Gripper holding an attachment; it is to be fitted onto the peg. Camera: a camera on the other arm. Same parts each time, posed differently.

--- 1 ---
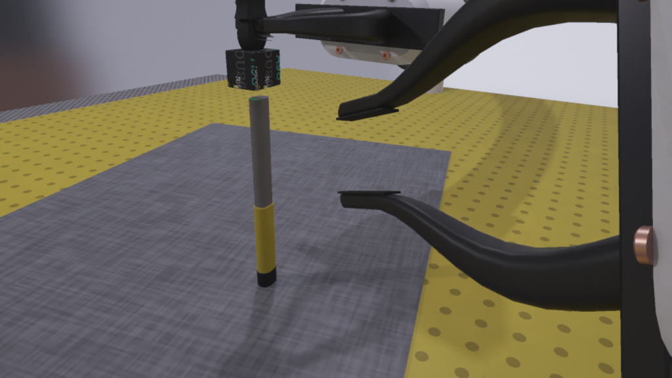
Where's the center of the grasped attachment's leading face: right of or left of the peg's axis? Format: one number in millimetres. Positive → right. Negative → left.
-2
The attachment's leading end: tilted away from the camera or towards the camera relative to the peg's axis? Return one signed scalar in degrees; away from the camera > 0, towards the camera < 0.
0
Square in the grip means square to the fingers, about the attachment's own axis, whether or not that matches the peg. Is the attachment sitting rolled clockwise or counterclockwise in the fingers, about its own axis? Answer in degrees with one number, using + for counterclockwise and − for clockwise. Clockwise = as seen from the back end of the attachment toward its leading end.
11
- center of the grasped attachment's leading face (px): [254, 85]
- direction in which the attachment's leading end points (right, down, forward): [-0.03, 0.91, 0.41]

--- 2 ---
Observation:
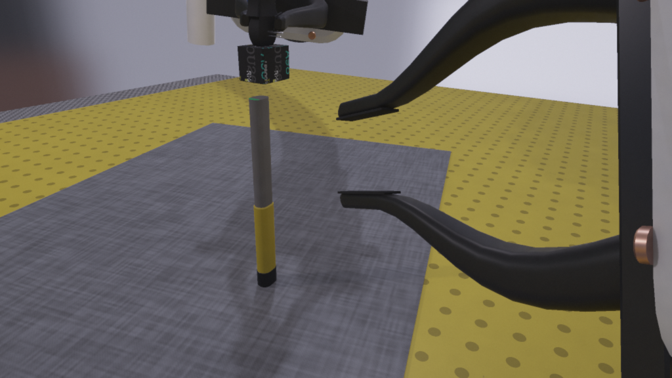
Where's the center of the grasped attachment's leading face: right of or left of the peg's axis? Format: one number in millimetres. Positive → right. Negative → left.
3
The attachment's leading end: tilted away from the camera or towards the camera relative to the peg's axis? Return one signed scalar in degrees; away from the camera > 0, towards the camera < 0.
0
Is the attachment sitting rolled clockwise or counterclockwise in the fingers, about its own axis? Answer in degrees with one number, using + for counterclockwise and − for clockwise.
-29
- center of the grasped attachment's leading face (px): [265, 79]
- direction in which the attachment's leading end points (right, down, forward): [-0.02, 0.91, 0.41]

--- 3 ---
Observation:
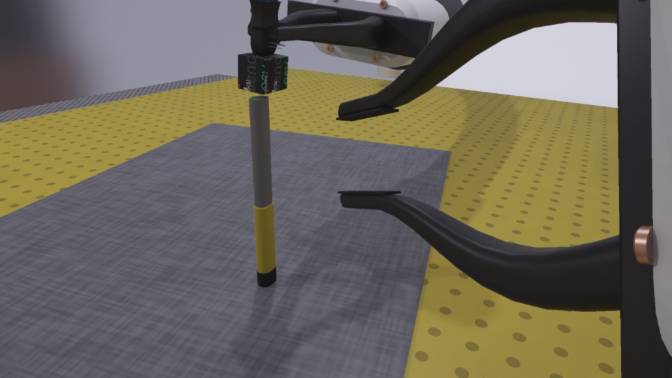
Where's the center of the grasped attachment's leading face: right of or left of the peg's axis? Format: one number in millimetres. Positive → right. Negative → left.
2
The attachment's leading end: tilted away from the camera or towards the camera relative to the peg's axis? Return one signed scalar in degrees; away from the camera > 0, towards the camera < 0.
3
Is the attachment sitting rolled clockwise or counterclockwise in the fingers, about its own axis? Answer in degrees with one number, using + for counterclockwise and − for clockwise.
6
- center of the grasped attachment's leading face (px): [262, 88]
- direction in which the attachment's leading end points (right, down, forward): [-0.10, 0.89, 0.44]

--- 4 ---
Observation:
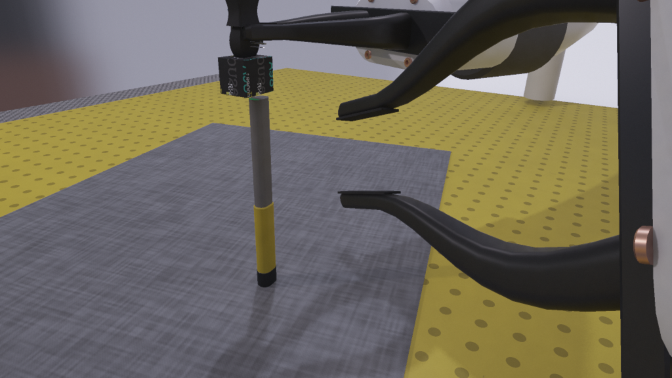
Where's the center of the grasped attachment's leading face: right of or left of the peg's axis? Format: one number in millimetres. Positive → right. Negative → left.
-5
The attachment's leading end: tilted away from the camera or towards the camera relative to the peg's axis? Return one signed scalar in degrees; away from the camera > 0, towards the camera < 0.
0
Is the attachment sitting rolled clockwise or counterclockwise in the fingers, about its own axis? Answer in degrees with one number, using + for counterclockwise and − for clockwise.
27
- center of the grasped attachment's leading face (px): [247, 92]
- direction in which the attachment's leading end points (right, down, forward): [-0.03, 0.91, 0.41]

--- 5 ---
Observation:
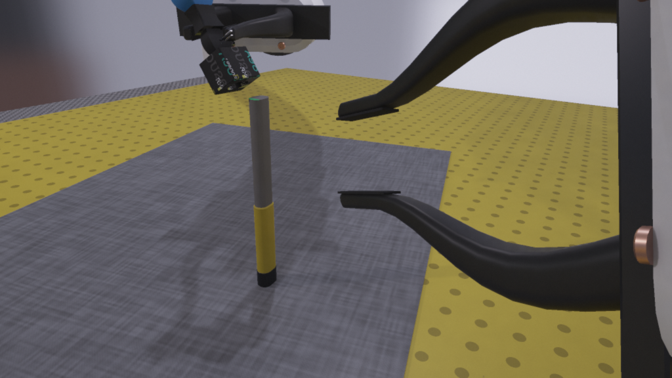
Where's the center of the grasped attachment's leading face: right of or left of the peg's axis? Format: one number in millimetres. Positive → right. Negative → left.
-9
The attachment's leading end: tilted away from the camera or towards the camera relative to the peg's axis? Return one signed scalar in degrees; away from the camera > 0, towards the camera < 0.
-25
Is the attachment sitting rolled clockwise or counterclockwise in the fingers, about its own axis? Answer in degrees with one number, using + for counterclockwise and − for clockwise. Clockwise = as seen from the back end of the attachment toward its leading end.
-27
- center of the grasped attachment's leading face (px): [238, 85]
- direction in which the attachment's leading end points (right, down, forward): [0.45, 0.89, 0.07]
